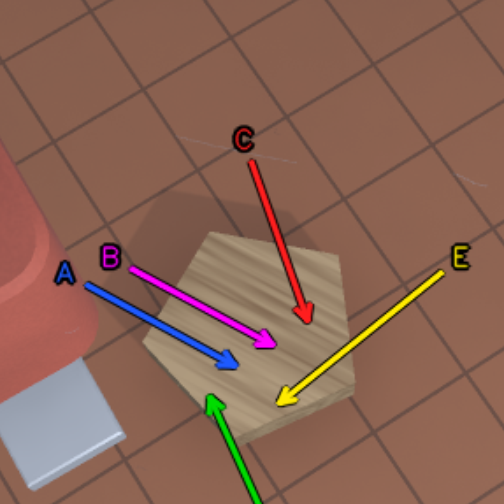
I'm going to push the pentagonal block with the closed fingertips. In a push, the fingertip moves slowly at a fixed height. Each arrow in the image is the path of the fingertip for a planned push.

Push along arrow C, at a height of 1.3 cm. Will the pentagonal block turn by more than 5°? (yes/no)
yes
